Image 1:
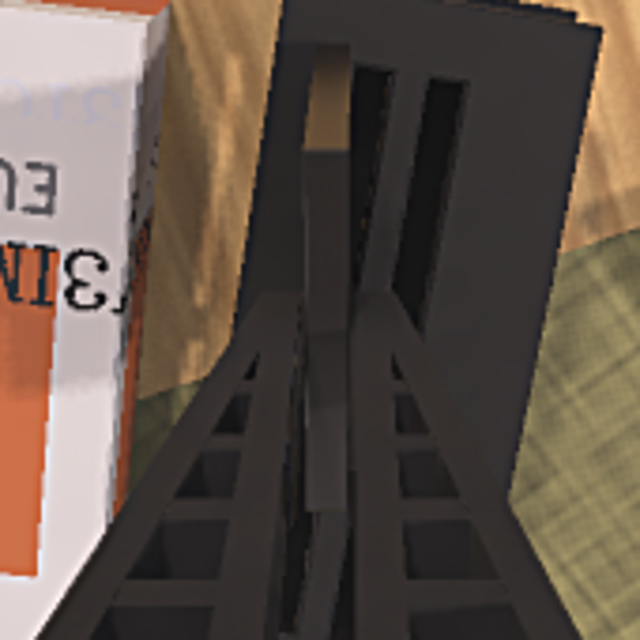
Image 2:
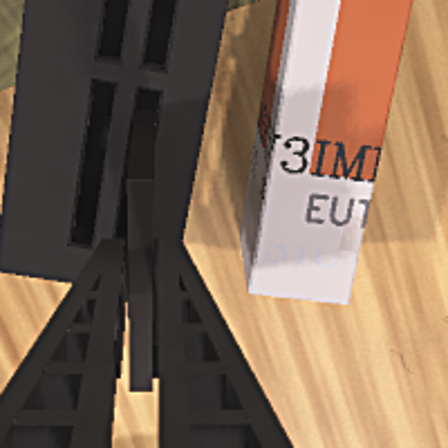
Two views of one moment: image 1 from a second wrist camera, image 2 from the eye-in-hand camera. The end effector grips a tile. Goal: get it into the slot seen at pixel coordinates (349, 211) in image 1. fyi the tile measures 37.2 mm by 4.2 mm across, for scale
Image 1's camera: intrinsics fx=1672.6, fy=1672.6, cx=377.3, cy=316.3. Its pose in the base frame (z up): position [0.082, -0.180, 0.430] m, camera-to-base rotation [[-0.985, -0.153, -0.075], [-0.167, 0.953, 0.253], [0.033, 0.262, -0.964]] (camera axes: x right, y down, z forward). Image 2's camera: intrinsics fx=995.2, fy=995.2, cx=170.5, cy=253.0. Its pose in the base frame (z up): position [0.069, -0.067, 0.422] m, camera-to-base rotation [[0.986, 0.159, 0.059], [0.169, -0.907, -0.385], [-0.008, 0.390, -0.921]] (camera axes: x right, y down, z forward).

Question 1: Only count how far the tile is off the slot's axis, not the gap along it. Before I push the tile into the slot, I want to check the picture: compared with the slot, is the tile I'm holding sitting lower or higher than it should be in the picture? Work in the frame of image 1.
higher
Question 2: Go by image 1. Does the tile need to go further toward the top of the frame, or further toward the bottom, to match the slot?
Further toward the bottom
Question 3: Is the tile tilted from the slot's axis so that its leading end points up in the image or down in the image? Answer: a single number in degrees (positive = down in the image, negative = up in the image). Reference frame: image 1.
-3.9
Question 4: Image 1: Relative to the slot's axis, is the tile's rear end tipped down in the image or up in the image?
down
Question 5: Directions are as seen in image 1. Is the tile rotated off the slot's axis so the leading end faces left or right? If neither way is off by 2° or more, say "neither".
neither
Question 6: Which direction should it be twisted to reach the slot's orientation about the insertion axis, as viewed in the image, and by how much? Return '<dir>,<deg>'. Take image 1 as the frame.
clockwise,9.4
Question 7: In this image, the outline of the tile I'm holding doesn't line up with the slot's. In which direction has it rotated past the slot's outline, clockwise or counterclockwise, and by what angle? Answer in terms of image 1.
Counterclockwise, 9.4°.
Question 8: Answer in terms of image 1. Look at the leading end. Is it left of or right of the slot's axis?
left
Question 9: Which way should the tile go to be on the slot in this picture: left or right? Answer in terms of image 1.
right
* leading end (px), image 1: (334, 186)
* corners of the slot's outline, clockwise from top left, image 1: (355, 66), (391, 72), (343, 350), (309, 344)
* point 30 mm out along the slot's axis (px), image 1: (353, 264)
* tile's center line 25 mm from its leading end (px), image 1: (331, 241)
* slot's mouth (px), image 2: (136, 174)
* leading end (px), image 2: (145, 194)
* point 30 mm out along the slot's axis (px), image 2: (129, 223)
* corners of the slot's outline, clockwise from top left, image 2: (139, 89), (160, 93), (133, 253), (113, 250)
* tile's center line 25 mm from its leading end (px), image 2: (143, 229)
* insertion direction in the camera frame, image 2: [0.01, -0.39, 0.92]
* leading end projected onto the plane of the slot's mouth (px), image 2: (145, 190)
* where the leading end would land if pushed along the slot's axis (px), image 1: (333, 183)
